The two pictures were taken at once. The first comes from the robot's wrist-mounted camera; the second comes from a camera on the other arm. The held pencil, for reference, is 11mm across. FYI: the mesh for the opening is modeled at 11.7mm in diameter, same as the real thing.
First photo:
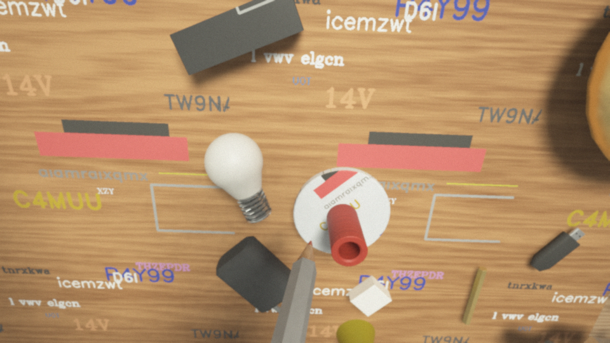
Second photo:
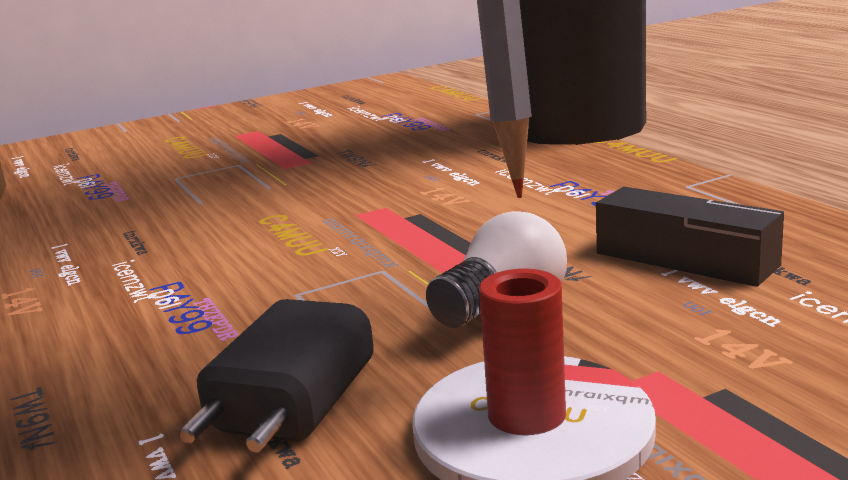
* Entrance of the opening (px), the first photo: (349,252)
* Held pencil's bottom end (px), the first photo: (310,241)
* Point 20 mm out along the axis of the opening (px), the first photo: (355,277)
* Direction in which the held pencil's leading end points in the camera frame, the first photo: [0.15, -0.35, 0.92]
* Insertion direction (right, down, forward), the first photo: [0.00, -0.39, 0.92]
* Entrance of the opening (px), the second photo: (520,284)
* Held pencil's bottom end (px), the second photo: (519,197)
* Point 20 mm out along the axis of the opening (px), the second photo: (516,205)
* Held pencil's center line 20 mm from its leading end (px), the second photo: (511,121)
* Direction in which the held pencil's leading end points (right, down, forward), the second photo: [0.13, 0.97, 0.22]
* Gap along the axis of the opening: 12.8 mm
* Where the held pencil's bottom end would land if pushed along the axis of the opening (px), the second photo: (522,242)
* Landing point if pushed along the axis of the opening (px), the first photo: (310,227)
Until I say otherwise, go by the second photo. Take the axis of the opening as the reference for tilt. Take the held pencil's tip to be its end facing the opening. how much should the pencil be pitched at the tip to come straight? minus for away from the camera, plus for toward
-8°
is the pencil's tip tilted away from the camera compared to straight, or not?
no
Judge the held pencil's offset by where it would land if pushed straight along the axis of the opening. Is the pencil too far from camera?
Yes
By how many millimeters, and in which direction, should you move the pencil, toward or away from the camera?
26.6 mm toward the camera
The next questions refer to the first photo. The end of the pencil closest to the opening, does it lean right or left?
It leans right.
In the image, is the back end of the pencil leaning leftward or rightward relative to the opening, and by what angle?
Leftward, 8°
